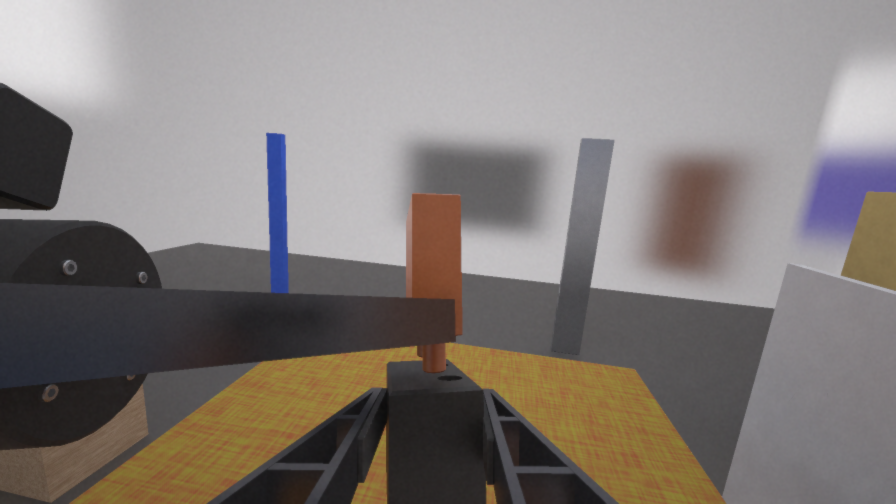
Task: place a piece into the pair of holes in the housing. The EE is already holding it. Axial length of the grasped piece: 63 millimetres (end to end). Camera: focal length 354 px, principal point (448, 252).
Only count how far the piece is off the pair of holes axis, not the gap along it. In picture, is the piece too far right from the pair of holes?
No
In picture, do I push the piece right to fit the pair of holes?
Yes
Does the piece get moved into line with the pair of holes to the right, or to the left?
right
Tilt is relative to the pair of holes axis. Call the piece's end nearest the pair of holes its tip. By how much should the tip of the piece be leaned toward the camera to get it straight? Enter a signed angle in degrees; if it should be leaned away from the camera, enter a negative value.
2.4°
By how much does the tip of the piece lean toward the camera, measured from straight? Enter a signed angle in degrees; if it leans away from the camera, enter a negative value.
-2.4°
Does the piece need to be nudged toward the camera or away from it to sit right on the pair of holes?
Away from it
